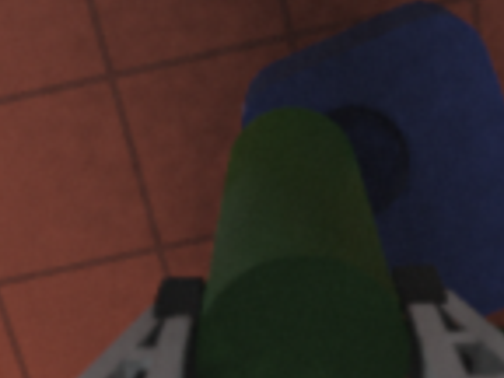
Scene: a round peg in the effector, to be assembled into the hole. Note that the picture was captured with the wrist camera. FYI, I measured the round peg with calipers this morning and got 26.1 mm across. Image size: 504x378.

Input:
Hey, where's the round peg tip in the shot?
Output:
[292, 171]
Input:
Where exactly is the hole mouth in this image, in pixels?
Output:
[352, 165]
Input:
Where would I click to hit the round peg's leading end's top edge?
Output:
[291, 106]
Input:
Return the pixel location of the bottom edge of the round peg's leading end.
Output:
[292, 234]
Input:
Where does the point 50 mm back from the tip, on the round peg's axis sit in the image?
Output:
[296, 243]
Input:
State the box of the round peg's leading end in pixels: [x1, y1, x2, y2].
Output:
[227, 106, 356, 234]
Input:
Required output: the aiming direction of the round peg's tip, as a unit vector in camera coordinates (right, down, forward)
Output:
[-0.04, -0.40, 0.92]
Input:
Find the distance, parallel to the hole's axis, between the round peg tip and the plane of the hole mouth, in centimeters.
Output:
Unclear from nearly end-on: about 1.4 to 4.1 cm. A look from the side would settle it.
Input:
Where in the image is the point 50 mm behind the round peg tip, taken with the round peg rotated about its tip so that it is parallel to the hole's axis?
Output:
[295, 244]
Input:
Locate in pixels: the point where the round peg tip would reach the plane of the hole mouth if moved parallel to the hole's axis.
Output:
[290, 142]
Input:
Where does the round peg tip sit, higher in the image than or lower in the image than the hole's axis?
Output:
Higher
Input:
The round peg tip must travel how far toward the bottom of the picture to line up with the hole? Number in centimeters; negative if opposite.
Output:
+0.5
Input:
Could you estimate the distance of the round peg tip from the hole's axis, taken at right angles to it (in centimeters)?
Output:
1.5 cm
